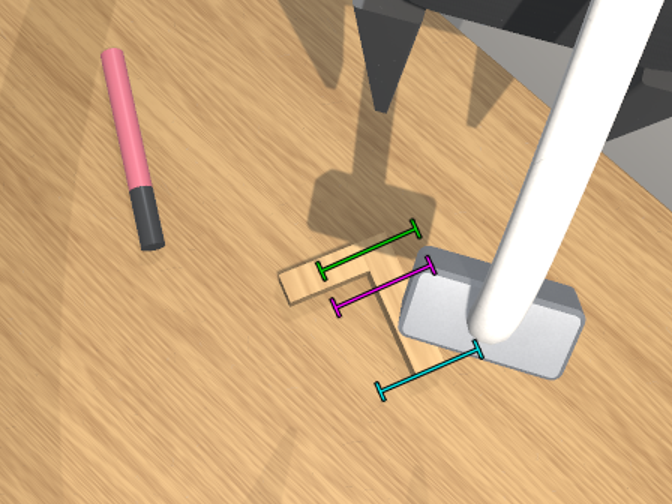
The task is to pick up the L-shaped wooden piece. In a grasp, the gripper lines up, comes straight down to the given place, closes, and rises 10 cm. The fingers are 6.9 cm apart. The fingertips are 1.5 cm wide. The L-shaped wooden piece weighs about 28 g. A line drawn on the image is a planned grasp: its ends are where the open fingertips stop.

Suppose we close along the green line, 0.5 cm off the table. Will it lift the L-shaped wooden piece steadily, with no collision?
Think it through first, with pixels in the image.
Open fingertips: (321, 271) and (415, 228)
Way in: a finger hits the L-shaped wooden piece at (320, 277).
Answer: No
